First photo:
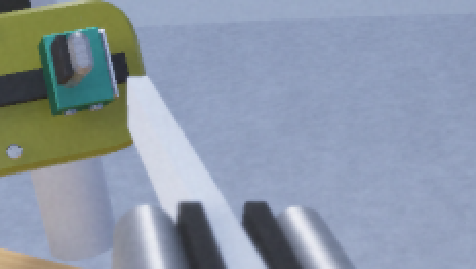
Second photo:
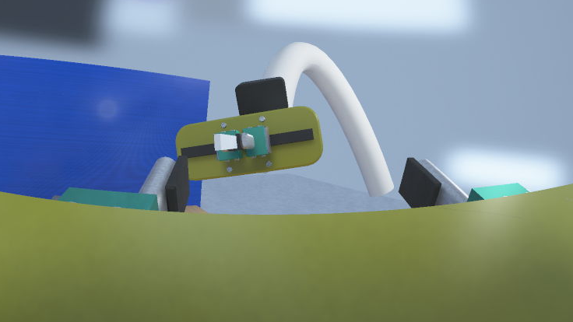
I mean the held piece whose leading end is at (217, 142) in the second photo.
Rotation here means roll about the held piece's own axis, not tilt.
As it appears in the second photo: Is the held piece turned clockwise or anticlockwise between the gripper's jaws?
clockwise
